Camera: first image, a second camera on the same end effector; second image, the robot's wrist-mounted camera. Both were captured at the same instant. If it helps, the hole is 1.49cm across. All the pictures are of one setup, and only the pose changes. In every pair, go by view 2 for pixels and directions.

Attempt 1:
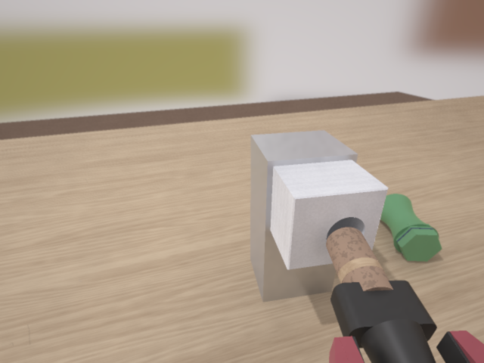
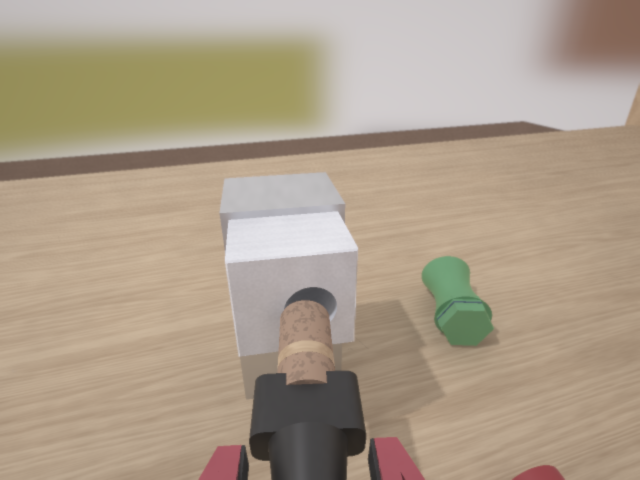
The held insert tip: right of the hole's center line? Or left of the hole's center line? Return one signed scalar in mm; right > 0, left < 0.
-2.1
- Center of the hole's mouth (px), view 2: x=310, y=309

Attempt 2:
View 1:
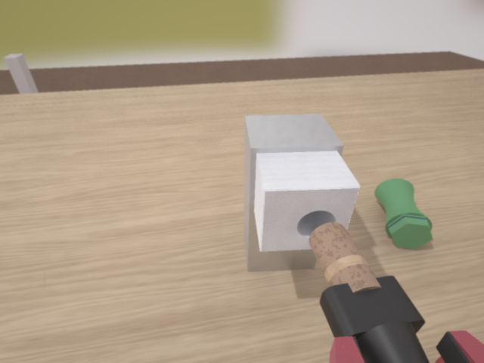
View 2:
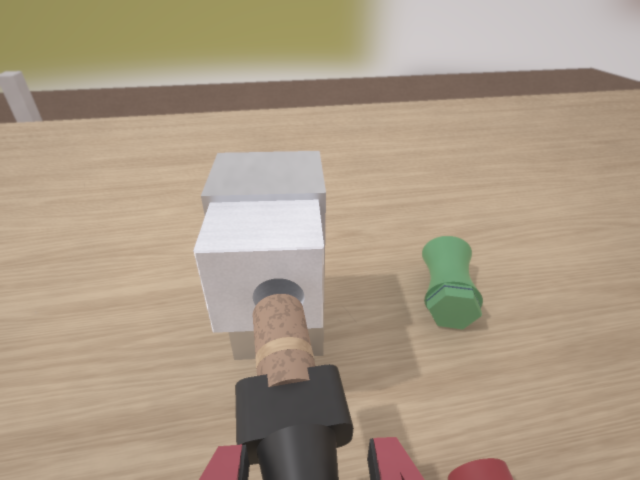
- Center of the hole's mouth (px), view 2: x=278, y=297

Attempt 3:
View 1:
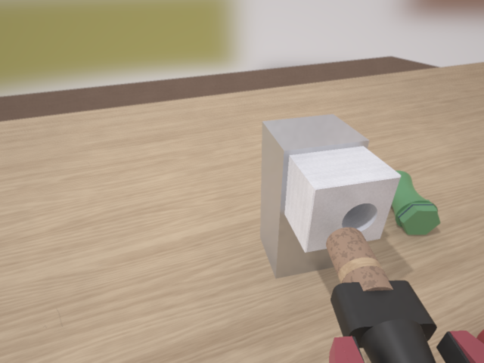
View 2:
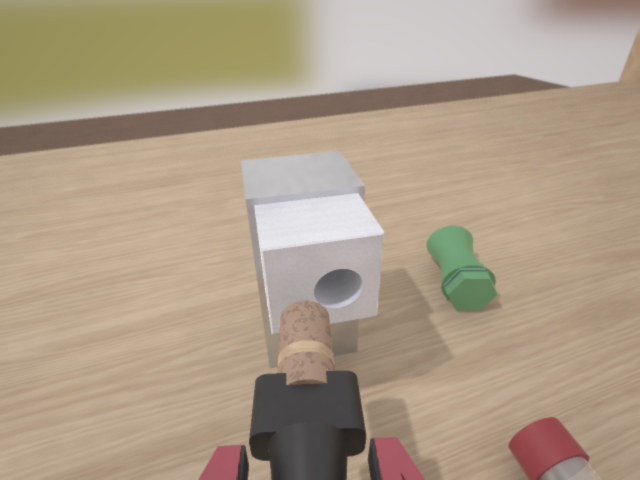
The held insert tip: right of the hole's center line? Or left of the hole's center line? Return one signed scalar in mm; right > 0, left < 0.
-11.5
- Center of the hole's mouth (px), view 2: x=338, y=289
